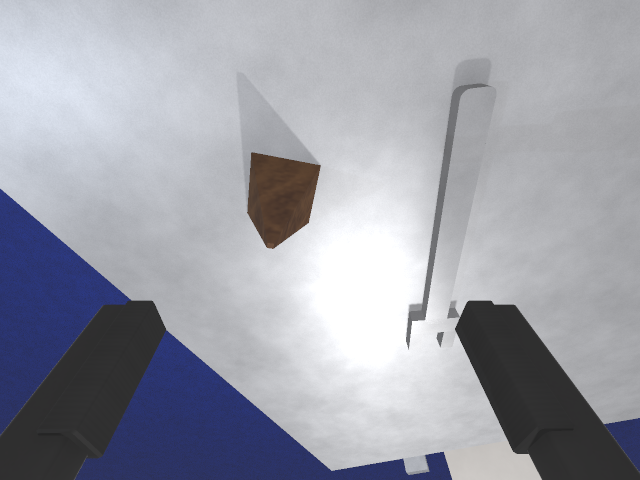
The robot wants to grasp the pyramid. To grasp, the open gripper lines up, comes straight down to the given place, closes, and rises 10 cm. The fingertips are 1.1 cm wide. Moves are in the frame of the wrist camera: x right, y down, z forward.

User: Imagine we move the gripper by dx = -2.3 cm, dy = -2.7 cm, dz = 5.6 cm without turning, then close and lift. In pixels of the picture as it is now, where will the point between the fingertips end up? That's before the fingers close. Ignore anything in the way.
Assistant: (268, 230)

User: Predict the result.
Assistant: The fingers miss it, and close on air.

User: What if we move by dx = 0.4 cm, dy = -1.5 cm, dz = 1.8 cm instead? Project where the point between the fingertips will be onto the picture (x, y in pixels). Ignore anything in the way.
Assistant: (324, 261)

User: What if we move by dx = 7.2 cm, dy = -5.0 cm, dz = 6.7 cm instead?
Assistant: (451, 187)

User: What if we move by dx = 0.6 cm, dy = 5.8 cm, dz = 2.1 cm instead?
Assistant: (330, 458)

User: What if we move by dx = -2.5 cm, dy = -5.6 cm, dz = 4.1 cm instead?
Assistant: (258, 163)
